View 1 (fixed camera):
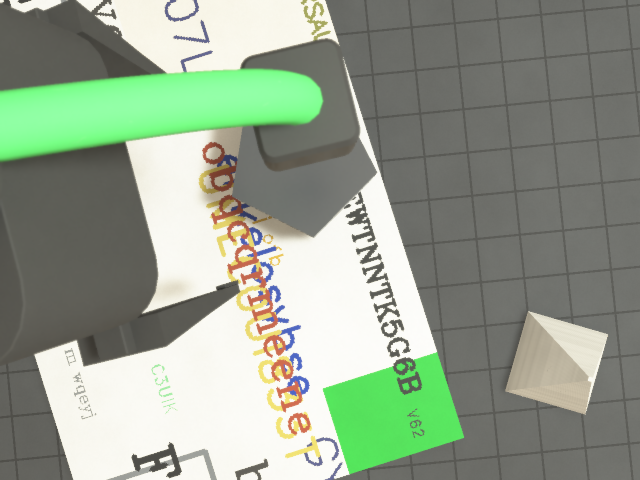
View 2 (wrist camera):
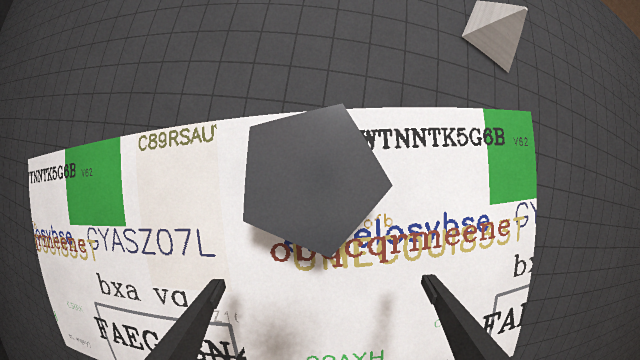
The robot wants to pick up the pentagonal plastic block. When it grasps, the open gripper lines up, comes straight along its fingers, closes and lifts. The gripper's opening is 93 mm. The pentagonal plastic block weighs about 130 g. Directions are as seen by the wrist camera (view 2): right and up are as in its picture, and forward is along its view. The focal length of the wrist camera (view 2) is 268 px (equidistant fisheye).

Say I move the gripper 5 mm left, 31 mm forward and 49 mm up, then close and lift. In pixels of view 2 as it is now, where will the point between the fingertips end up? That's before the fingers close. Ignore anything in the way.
(312, 177)

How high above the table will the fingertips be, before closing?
19 mm

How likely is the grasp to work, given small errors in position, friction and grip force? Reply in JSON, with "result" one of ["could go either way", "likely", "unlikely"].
{"result": "likely"}
